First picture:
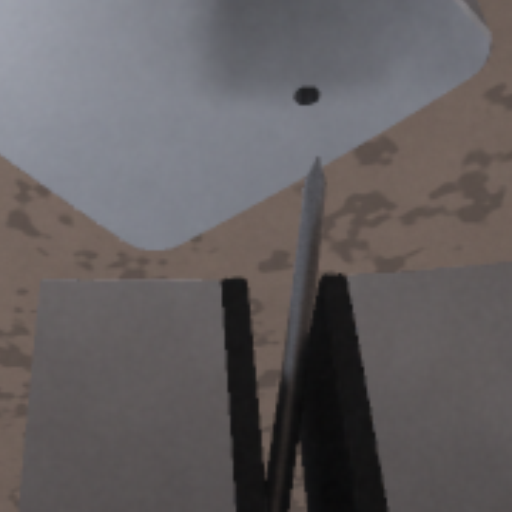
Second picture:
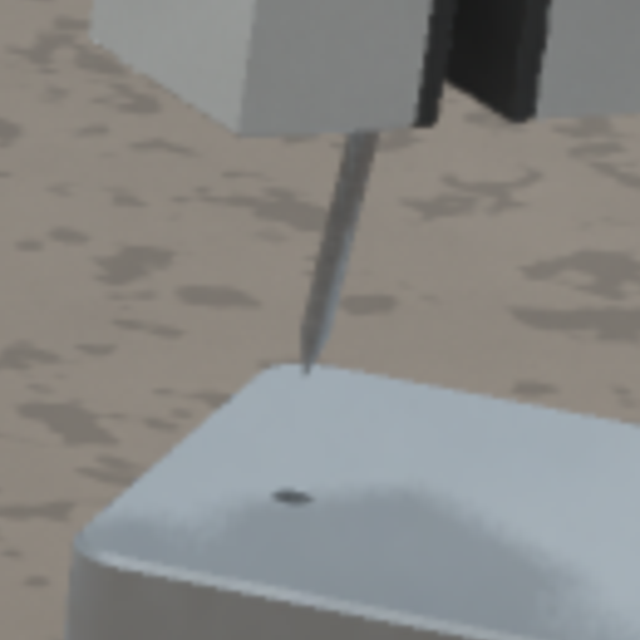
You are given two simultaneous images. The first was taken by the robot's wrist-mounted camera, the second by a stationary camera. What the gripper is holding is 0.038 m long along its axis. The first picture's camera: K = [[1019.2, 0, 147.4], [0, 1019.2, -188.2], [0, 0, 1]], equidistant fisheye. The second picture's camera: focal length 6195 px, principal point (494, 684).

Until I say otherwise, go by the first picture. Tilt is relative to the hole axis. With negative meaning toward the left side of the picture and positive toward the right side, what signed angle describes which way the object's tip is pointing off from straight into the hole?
+11°
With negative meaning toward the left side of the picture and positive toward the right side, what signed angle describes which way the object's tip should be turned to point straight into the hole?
-11°
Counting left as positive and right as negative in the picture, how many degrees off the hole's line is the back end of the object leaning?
11°
